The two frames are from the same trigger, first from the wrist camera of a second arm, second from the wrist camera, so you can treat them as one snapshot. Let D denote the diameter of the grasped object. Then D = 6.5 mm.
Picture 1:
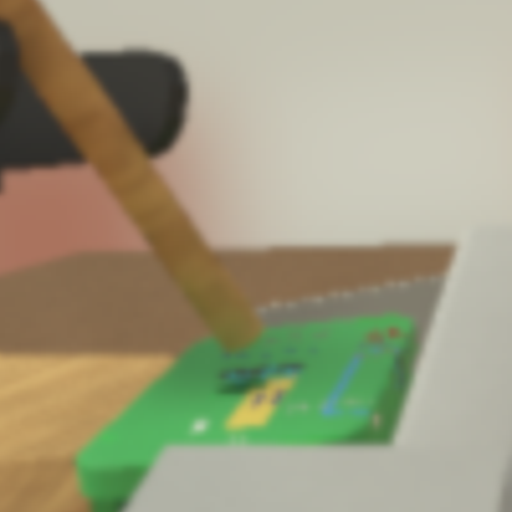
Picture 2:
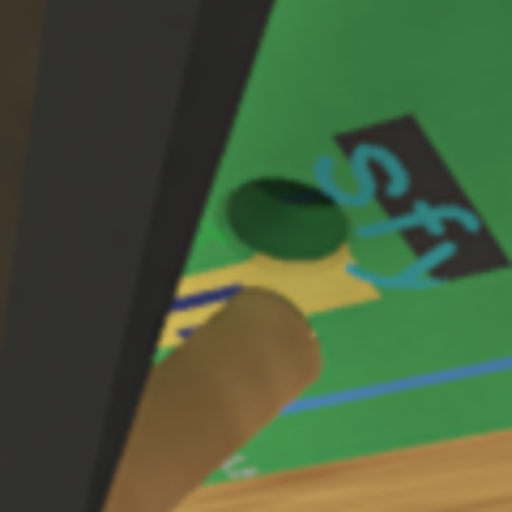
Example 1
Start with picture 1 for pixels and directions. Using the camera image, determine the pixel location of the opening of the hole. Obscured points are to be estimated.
x=243, y=386
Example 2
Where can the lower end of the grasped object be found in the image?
x=244, y=338
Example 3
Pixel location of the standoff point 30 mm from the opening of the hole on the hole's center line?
x=211, y=174
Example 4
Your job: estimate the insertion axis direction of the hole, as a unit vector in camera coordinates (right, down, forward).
[0.10, 0.98, 0.19]
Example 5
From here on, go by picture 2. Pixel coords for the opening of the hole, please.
x=285, y=227
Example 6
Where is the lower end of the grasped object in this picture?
x=282, y=330
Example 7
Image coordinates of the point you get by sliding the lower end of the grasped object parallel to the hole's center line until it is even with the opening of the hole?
x=308, y=234
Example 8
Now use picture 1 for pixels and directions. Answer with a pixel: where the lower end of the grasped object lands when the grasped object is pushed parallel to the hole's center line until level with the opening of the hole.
x=251, y=384
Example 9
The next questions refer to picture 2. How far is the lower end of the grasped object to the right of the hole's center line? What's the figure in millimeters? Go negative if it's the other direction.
1
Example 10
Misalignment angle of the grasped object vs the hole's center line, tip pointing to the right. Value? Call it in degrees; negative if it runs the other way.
29.4
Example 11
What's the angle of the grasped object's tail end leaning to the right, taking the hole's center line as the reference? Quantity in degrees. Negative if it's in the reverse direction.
-29.4
